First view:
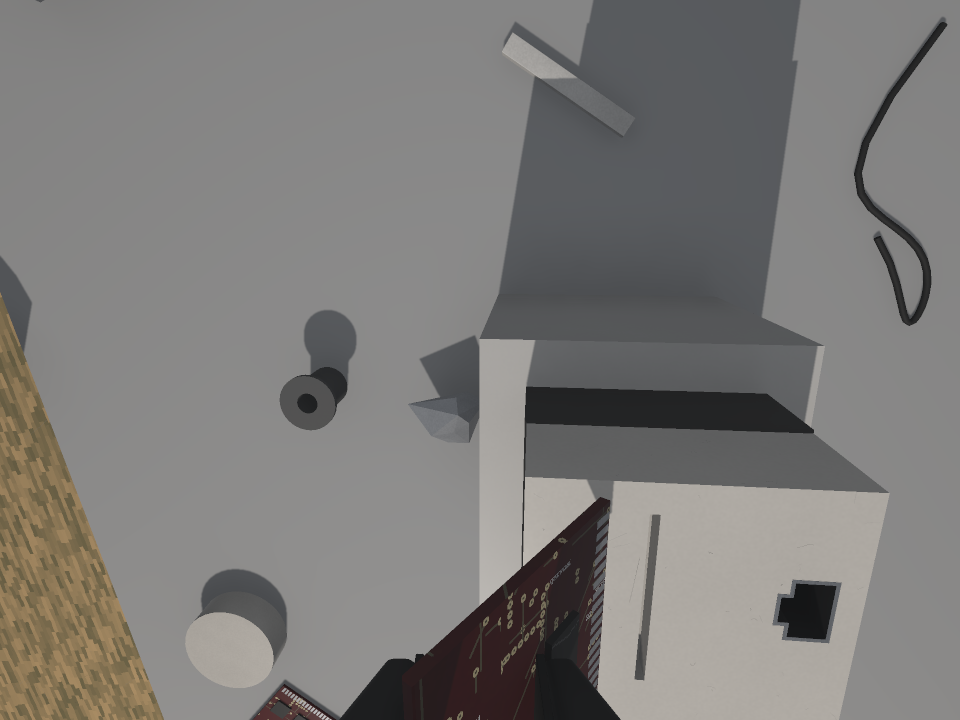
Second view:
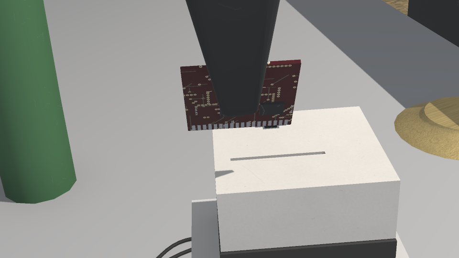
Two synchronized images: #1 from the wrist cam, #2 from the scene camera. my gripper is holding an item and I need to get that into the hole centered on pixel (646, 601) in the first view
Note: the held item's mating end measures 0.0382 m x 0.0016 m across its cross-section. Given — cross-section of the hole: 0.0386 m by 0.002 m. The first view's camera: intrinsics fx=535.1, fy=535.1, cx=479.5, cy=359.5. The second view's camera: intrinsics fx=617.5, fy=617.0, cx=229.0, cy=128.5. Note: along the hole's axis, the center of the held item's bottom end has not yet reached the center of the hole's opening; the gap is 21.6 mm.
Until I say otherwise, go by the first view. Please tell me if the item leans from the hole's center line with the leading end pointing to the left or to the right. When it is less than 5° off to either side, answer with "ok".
Right
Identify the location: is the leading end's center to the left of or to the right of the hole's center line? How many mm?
8.3 mm left
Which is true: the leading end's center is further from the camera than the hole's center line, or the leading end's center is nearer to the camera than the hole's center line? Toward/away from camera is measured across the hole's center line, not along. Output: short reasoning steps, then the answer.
The first view: leading end at [598, 608], hole at [646, 601]
The second view: leading end at [239, 126], hole at [277, 156]
Let g be the gap along the axis, d the offset away from the first view's camera, and s the offset to the right in the first view
s ≈ -8.3 mm
In the first view it looks -0.3 mm out along the axis: 0.65 g + 0.76 d + 0.04 s = -0.3
In the second view it looks -13.9 mm across the axis (right is positive): 0.93 d - 0.37 s = -13.9
Solving: g = 21.4 mm, d = -18.2 mm
Answer: Nearer
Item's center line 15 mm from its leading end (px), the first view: [546, 672]
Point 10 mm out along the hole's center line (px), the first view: [658, 639]
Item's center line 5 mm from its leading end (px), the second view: [239, 119]
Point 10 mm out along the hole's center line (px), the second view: [277, 134]
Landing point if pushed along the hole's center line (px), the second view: [242, 175]
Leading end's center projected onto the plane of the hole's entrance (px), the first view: [585, 528]
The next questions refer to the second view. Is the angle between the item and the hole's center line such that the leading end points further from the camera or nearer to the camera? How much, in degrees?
33° further
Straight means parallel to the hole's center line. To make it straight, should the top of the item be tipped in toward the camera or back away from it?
It should be tipped 33 degrees back away from the camera.
